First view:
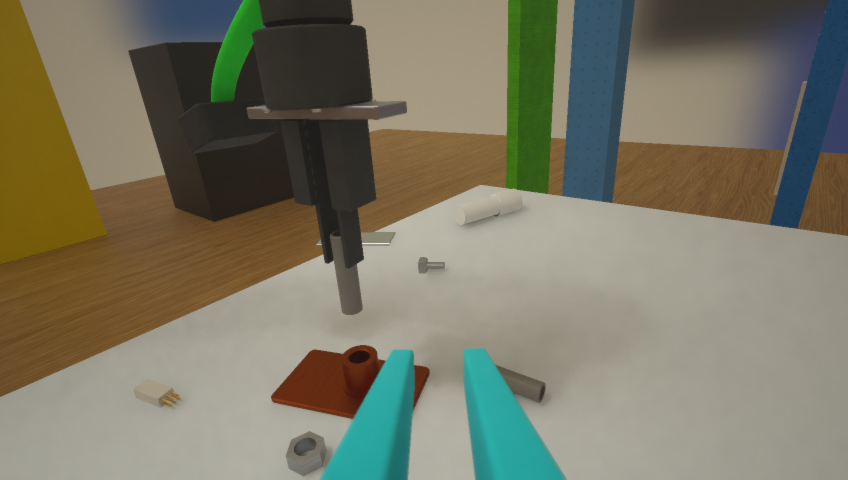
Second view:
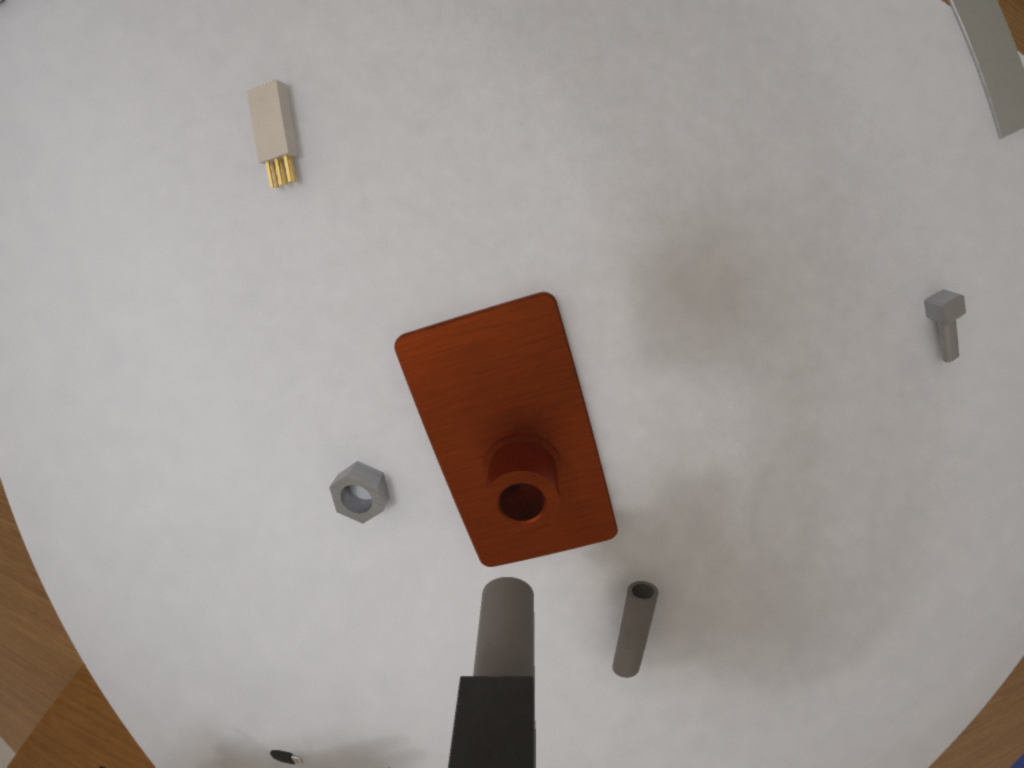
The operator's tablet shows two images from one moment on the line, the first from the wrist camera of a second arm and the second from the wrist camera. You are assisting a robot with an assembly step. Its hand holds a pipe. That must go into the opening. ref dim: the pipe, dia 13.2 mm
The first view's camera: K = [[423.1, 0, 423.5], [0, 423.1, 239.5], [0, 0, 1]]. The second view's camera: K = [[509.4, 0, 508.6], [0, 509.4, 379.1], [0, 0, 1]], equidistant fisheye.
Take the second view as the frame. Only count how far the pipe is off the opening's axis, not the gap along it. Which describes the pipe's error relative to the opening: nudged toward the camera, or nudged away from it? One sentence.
It's nudged away from the camera.
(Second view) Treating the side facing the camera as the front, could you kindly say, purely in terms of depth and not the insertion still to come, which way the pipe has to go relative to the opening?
Toward the front
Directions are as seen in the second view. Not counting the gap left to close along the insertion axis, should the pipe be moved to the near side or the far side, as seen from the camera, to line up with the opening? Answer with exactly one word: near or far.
near
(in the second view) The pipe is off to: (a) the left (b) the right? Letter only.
a
